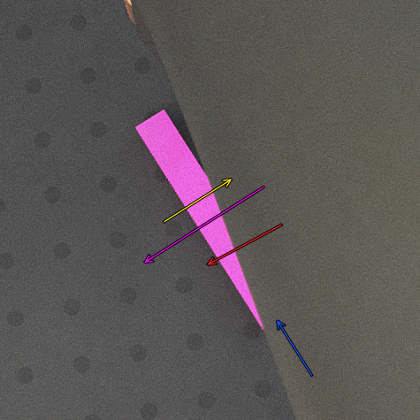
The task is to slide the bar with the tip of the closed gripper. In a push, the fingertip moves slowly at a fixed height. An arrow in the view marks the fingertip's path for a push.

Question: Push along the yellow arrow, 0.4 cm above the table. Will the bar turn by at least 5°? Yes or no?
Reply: Yes
